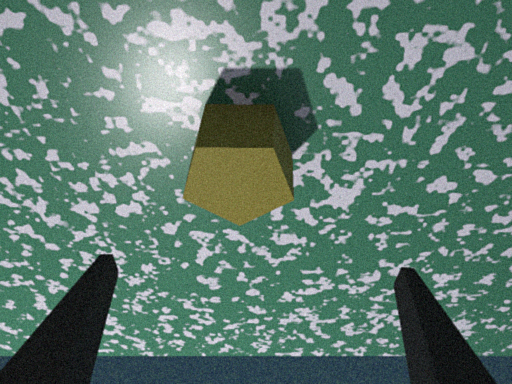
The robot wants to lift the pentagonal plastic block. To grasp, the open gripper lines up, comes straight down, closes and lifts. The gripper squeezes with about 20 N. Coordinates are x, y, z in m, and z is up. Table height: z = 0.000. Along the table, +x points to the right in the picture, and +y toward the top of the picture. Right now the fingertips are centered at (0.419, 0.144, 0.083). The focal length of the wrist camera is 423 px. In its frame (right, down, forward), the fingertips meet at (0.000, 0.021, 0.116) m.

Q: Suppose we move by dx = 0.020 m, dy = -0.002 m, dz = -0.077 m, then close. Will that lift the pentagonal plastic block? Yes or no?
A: No
